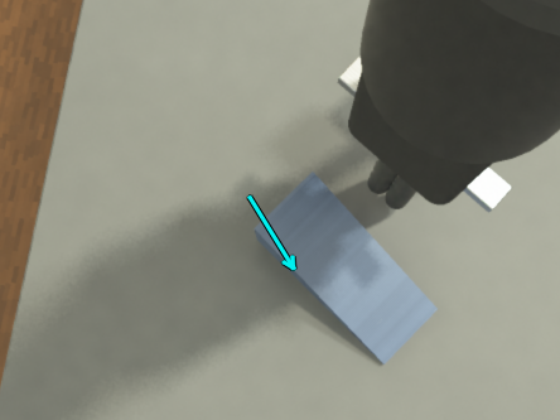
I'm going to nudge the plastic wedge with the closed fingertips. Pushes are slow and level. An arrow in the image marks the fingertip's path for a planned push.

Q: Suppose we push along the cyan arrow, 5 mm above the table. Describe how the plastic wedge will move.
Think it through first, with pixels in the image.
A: The push goes from (249, 197) to (293, 268).
In the image, it goes mostly down.
The center of mass is at (330, 254).
The push's line passes left of the center of mass.
Pushing down, left of the center of mass, turns it counterclockwise.
Answer: It slides, and turns counterclockwise by about 25° (seen from above).
